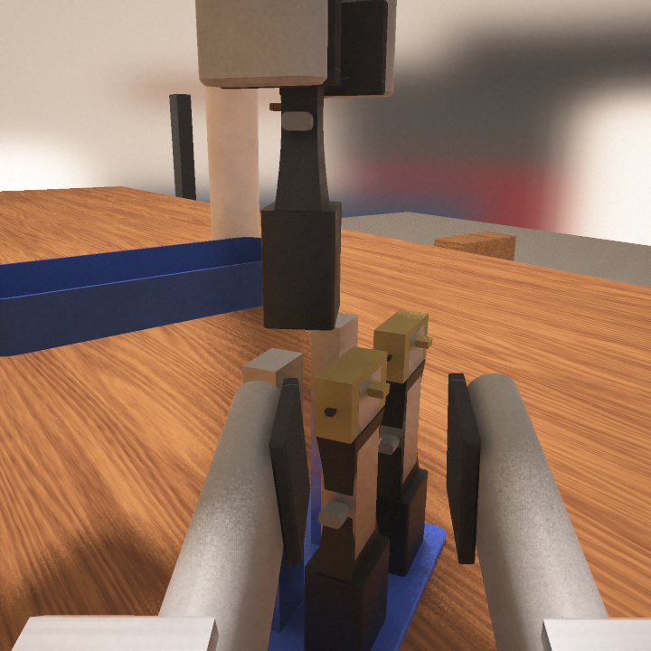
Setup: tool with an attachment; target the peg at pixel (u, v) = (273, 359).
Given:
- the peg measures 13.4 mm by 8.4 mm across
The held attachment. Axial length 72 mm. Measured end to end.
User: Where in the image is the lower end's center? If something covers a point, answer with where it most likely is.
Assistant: (303, 316)
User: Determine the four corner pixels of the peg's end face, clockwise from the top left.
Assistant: (242, 365), (272, 347), (303, 352), (275, 371)
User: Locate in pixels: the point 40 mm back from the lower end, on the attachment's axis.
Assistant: (303, 122)
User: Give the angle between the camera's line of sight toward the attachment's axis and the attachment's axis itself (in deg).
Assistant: 74 deg
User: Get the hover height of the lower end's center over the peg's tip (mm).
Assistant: 11.2 mm
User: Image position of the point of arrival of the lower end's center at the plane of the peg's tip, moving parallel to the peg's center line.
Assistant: (303, 364)
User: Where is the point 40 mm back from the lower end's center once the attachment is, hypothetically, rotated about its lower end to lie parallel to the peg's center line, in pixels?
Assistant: (303, 122)
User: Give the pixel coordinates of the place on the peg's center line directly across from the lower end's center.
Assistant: (272, 312)
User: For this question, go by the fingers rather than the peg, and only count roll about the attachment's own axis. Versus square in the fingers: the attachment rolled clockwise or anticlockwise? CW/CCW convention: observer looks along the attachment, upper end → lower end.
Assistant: anticlockwise
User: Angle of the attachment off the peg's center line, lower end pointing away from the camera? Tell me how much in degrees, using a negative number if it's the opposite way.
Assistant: 0
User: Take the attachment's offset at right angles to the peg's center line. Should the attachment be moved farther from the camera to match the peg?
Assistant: Yes
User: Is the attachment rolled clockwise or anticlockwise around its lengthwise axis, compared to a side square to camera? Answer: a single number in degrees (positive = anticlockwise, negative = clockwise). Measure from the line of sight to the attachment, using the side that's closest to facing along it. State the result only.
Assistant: -7
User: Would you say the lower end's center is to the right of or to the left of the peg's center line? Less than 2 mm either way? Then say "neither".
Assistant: right
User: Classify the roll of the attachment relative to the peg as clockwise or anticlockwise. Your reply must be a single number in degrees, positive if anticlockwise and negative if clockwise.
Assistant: 20
